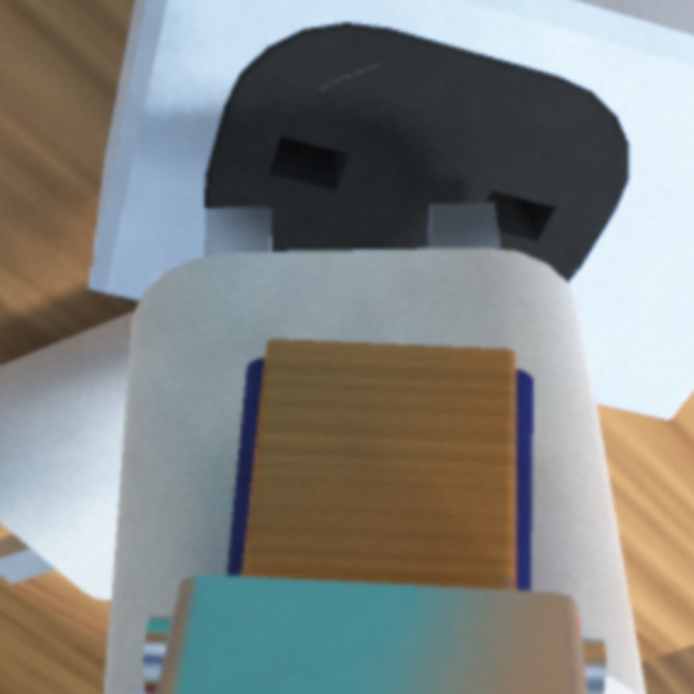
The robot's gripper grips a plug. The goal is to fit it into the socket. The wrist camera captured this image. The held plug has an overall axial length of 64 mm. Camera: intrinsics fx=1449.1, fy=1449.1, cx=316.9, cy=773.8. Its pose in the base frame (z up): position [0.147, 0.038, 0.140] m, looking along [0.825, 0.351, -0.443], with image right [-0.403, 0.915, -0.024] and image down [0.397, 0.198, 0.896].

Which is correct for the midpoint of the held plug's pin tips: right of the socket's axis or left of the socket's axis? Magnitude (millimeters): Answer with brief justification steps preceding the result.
Leading end at [349, 219], socket at [413, 190]
Gap along the axis ≈ 4.4 mm
Pushed straight in, it lands at [350, 188]
Its miss has a component of 63.4 px left
Scale that way ≈ 9.95 px/mm
Offset = 63.4 / 9.95 = 6.4 mm
So: 6.4 mm left
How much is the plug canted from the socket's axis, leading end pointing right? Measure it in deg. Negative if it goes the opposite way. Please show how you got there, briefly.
Leading end at [349, 219]
10 mm back along its center line: [352, 286]
If it were straight, that would be at [348, 295]
The difference has a component of 4.7 px right
At about 10.43 px/mm, that's 4.7 / 10.43 = 0.5 mm
Its tail end leans asin(0.5 / 10) = 3° that way, so its leading end points left
So: -3
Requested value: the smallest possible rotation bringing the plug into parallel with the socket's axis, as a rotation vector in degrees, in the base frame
[0, 6, 0]
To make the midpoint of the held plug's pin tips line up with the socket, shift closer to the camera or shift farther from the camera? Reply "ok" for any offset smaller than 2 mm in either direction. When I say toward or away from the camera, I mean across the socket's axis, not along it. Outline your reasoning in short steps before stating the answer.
Leading end at [349, 219], socket at [413, 190]
Gap along the axis ≈ 4.4 mm
Pushed straight in, it lands at [350, 188]
Its miss has a component of 3.1 px closer to the camera
Scale that way ≈ 8.0 px/mm
Offset = 3.1 / 8.0 = 0.4 mm
So: ok
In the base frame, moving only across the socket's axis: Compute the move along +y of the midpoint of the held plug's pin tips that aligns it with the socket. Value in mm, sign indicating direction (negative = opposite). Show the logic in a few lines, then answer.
Move right ≈ 6.4 mm, along [-0.43, 0.90, 0.00]
Move farther from the camera ≈ 0.4 mm, along [0.90, 0.43, 0.00]
y: 6.4 × 0.9 + 0.4 × 0.43 = 5.9 mm
So: 5.9
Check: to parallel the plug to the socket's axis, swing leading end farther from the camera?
No
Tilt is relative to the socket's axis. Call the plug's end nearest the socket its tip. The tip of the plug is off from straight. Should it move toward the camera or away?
toward
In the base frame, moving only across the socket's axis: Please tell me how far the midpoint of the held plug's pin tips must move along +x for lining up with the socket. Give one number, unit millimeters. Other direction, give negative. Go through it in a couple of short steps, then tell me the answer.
Move right ≈ 6.4 mm, along [-0.43, 0.90, 0.00]
Move farther from the camera ≈ 0.4 mm, along [0.90, 0.43, 0.00]
x: 6.4 × -0.43 + 0.4 × 0.9 = -2.4 mm
So: -2.4
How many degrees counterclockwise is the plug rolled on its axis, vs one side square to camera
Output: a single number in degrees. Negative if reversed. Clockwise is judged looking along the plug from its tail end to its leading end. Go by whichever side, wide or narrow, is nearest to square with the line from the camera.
-3
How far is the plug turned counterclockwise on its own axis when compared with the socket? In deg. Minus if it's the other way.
17
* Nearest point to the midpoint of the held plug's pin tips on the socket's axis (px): [413, 222]
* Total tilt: 7°
